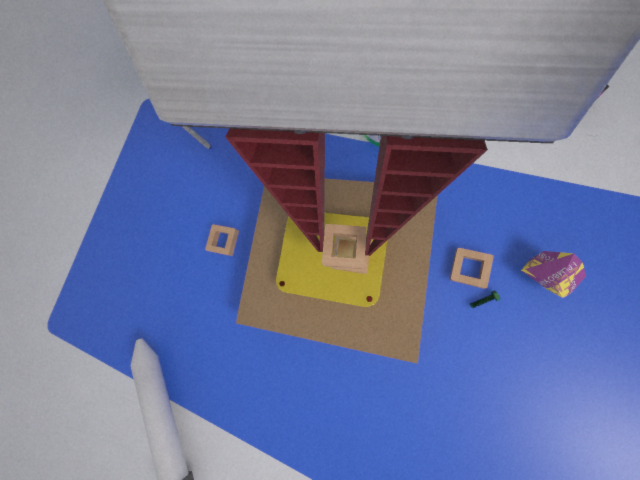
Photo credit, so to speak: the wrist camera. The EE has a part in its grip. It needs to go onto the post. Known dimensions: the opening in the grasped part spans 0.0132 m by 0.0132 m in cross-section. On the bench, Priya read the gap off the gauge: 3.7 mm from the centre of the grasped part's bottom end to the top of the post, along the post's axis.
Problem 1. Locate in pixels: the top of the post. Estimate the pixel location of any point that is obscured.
(345, 247)

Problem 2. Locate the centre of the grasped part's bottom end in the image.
(344, 247)

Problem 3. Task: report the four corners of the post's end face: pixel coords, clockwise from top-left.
(339, 239), (354, 241), (352, 256), (337, 254)

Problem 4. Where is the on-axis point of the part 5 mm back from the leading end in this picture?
(344, 246)

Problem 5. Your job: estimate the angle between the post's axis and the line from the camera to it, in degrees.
13°

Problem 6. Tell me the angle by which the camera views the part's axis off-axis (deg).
8°

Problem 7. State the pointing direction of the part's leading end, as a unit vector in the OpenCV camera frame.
[0.07, 0.17, 0.98]

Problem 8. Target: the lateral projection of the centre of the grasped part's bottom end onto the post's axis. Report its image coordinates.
(344, 246)

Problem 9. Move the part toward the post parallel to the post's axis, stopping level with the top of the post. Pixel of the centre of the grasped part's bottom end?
(345, 248)

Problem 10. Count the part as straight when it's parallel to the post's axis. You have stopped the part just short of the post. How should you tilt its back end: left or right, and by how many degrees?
Left, 10°

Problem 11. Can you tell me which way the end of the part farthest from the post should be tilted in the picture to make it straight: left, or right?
Left
